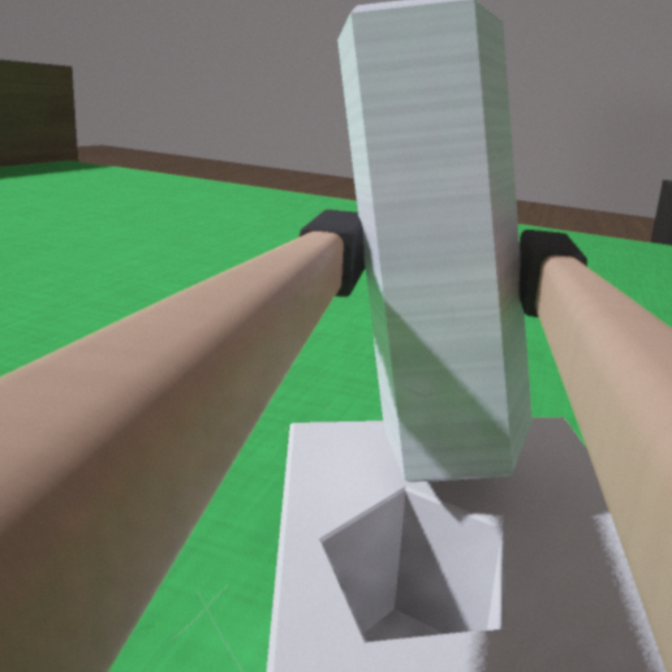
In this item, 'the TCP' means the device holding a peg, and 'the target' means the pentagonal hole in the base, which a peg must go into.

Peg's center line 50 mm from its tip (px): (433, 187)
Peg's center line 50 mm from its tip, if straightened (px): (489, 189)
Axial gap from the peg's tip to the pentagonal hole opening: 6.7 mm
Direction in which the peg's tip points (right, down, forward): [0.10, 0.98, 0.16]
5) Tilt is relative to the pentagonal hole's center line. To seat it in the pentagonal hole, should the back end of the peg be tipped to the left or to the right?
right
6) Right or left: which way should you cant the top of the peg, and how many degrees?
Right, 11 degrees
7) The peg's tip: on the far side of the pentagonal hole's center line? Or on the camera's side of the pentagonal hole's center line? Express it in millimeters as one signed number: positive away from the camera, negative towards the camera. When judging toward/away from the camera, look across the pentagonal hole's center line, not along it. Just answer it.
+21.5
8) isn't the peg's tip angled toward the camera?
yes
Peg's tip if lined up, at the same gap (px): (424, 521)
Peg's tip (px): (458, 444)
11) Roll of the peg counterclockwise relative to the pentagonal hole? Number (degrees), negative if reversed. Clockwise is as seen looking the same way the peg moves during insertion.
-13
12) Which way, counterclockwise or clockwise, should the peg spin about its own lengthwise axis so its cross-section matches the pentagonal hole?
Counterclockwise
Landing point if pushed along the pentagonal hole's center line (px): (455, 474)
